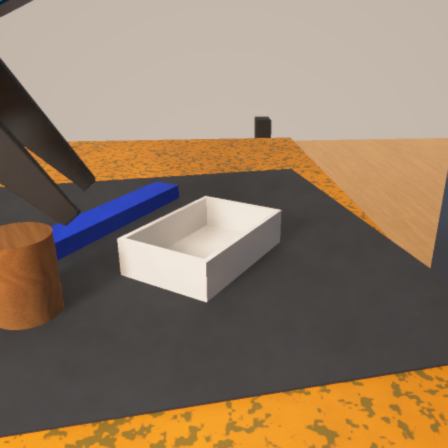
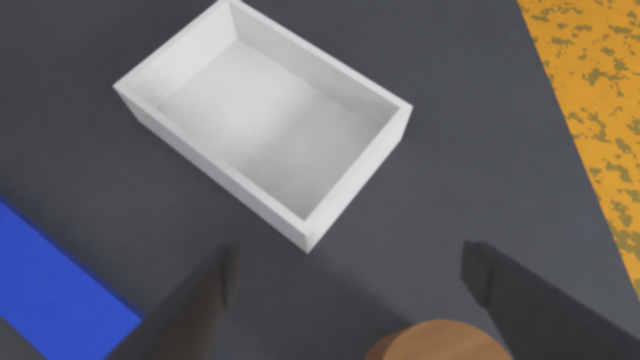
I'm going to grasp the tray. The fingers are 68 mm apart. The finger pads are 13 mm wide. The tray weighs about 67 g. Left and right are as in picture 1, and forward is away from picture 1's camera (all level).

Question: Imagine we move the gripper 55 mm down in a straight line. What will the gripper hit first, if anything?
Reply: The cylinder
